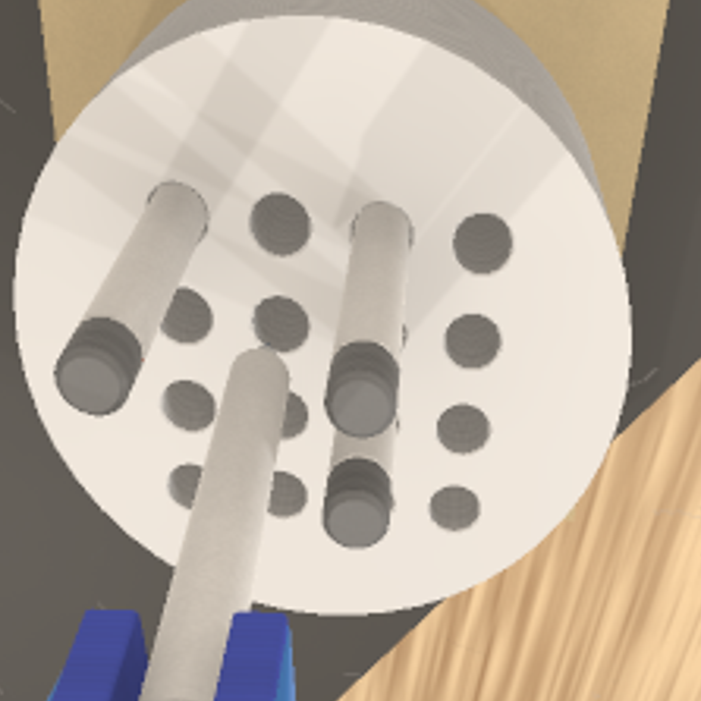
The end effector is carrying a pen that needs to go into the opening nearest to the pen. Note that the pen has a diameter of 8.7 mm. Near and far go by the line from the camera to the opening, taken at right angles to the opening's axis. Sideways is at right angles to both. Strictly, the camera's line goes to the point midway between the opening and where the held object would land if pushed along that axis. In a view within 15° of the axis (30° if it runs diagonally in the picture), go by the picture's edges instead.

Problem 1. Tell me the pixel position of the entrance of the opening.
[280, 325]
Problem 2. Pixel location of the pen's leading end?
[267, 345]
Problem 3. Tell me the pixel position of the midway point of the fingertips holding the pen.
[198, 685]
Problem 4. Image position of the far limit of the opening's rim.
[273, 351]
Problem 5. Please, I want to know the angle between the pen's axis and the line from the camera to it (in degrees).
23°
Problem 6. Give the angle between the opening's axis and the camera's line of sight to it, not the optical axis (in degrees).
23°
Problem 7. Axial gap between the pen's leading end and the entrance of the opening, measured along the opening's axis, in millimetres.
15.4 mm
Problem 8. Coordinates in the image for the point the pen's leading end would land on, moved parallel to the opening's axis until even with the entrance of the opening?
[278, 306]
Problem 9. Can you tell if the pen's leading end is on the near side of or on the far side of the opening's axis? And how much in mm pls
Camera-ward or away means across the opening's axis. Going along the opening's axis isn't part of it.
Near side, 2.9 mm
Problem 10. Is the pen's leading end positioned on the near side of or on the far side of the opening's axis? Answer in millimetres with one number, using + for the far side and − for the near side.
-2.9
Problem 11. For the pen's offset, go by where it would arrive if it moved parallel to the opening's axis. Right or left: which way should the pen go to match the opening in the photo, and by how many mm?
Right, 1.1 mm
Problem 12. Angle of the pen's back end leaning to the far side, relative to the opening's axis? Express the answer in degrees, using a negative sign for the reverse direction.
-2
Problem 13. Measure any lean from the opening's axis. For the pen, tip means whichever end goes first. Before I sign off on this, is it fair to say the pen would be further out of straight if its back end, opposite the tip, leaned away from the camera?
No
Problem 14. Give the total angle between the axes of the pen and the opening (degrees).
2°
